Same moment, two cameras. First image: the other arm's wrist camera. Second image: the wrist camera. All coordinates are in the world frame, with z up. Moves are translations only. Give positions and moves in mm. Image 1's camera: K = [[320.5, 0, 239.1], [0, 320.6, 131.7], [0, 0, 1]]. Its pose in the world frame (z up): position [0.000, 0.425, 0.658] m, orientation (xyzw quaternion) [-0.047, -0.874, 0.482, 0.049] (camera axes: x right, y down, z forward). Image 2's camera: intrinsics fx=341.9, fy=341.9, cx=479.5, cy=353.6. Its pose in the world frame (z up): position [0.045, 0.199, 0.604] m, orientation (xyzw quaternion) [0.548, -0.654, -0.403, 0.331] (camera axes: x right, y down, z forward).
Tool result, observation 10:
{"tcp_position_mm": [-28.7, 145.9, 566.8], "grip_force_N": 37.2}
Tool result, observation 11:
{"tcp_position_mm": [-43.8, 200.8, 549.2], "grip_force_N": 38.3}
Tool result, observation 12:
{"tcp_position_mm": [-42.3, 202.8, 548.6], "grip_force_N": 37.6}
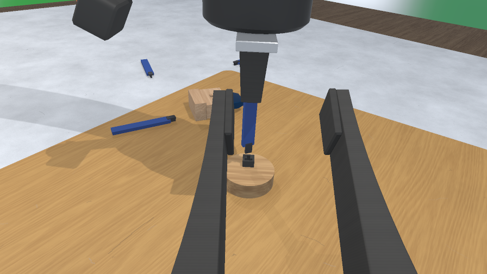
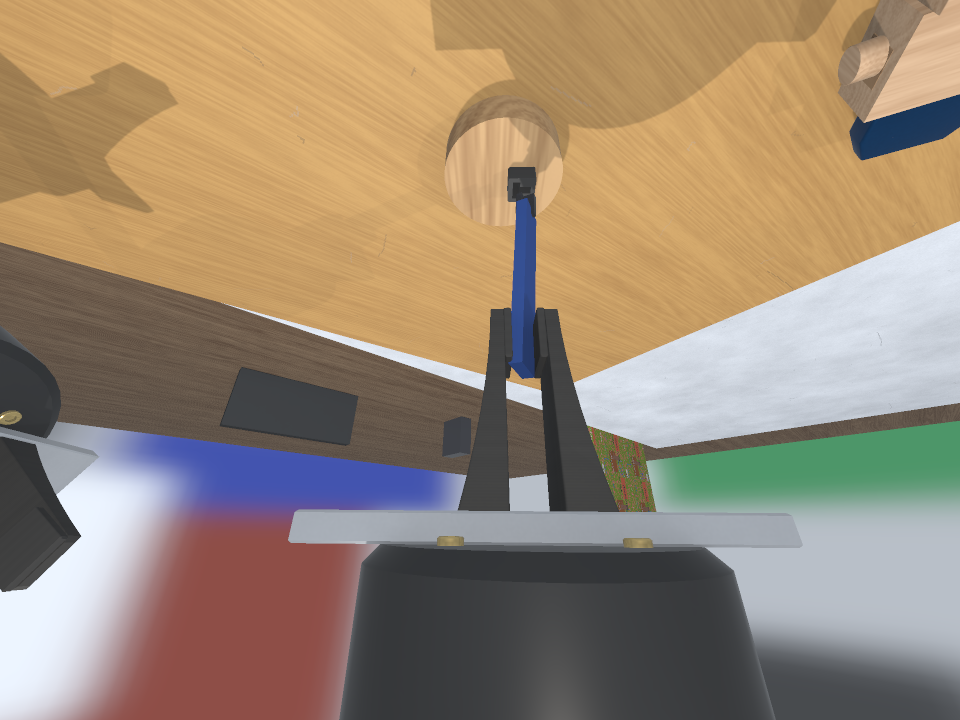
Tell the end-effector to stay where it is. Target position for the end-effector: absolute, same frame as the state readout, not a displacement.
[-42.3, 202.8, 548.6]
